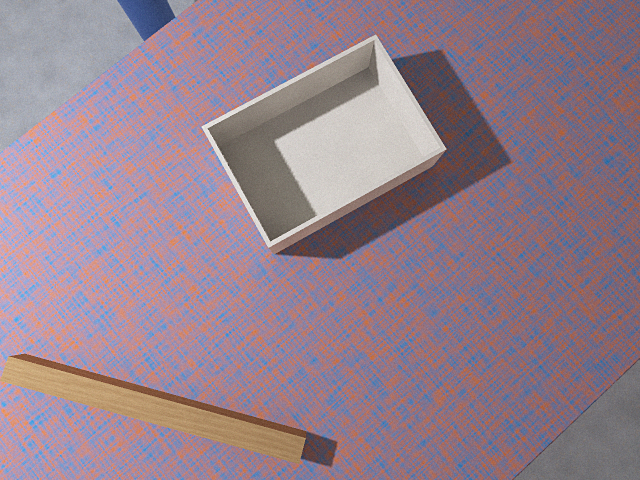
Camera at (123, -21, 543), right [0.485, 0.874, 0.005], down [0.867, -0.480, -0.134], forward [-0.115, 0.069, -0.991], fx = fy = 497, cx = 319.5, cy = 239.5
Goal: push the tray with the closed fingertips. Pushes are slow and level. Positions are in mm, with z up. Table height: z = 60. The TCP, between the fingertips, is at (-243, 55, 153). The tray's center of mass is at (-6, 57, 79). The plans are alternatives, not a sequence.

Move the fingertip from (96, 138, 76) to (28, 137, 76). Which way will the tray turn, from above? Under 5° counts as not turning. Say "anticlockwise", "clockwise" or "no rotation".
anticlockwise

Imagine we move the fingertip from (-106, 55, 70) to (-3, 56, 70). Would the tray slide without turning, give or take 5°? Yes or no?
Yes

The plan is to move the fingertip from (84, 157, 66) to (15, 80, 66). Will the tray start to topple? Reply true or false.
false

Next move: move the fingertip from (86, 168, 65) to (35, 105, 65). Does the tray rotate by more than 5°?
Yes
